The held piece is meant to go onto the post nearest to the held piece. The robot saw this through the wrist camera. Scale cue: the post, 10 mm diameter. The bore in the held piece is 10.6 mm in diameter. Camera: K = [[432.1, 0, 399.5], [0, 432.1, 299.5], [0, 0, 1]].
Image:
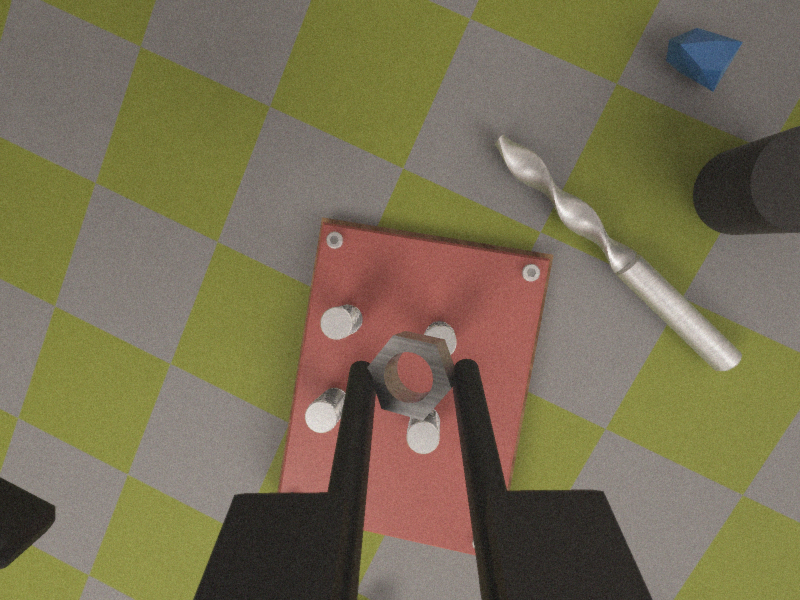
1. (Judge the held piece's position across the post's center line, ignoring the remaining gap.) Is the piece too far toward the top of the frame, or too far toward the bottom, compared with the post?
Too far toward the bottom

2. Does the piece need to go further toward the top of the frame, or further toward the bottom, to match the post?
Further toward the top

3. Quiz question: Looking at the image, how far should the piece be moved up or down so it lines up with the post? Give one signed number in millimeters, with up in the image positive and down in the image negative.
+3 mm

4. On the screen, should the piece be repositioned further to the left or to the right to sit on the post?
It should be repositioned further to the right.

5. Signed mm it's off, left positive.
5 mm

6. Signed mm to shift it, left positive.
-5 mm

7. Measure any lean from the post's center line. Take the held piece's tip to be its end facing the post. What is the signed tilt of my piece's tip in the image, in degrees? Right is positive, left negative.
13°
